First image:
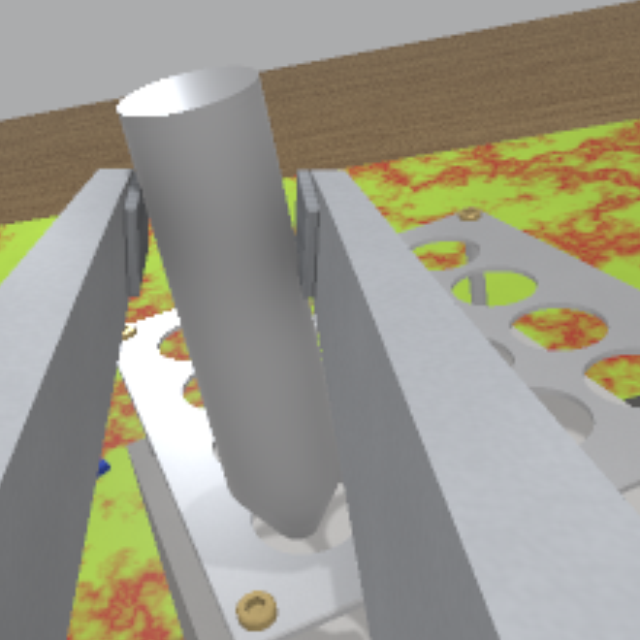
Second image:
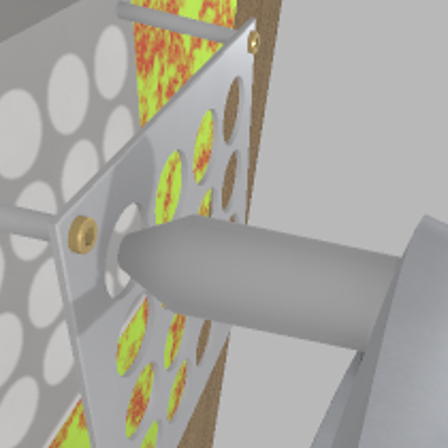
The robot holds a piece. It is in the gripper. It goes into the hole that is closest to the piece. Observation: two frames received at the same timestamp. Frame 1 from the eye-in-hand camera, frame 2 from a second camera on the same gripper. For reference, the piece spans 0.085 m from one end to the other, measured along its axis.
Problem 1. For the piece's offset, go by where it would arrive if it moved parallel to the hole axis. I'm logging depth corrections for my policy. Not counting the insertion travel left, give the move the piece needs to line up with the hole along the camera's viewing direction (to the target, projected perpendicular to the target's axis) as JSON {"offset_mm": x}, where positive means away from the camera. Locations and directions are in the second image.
{"offset_mm": 4.9}
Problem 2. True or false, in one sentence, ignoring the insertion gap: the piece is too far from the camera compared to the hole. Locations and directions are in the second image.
False, it is not too far from the camera.
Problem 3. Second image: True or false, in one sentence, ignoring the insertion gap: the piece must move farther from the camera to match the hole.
True, it must move farther from the camera.
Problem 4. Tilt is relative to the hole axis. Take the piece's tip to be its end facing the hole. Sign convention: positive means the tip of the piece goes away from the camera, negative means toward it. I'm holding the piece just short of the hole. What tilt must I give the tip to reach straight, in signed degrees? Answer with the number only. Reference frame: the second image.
-2
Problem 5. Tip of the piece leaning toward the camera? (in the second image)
No
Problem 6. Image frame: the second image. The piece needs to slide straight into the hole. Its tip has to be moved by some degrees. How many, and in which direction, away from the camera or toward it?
2 degrees, toward the camera.
